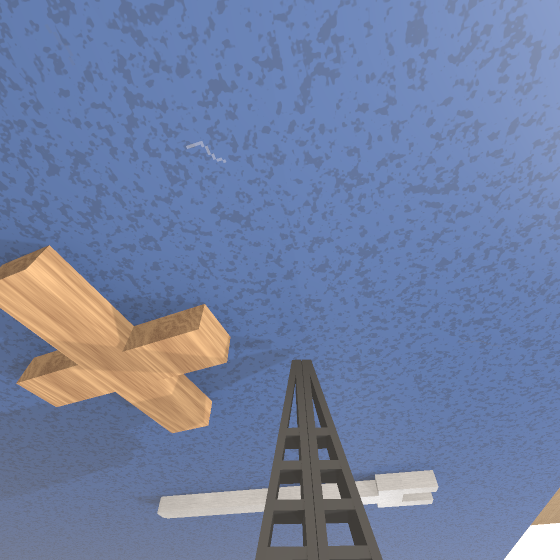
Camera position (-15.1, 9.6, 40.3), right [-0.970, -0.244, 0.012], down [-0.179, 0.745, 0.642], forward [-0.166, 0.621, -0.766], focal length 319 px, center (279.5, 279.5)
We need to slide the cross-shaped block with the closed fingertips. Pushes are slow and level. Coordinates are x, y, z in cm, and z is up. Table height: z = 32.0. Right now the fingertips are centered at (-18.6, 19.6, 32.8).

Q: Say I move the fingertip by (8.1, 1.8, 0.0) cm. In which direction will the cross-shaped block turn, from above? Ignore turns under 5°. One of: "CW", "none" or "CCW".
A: none

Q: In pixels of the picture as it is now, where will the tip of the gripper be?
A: (87, 363)

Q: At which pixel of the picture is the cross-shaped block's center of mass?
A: (124, 359)
